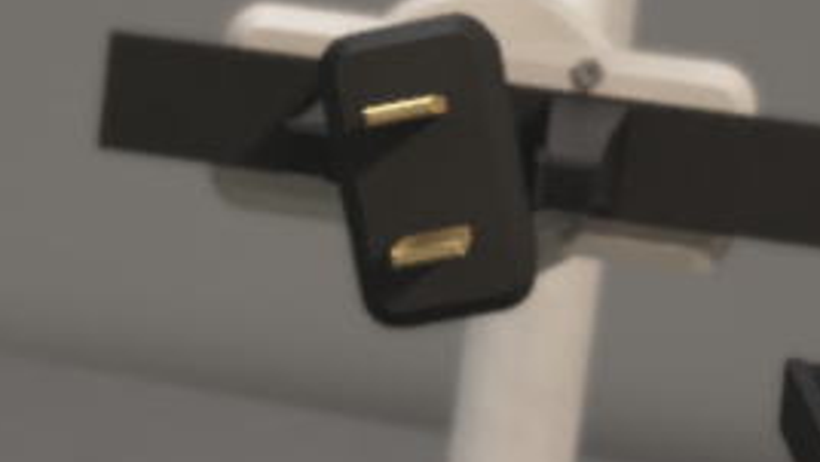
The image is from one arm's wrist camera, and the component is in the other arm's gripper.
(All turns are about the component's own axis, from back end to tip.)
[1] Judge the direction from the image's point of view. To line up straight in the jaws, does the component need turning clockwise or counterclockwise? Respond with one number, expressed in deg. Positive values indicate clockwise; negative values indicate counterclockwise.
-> 18.6
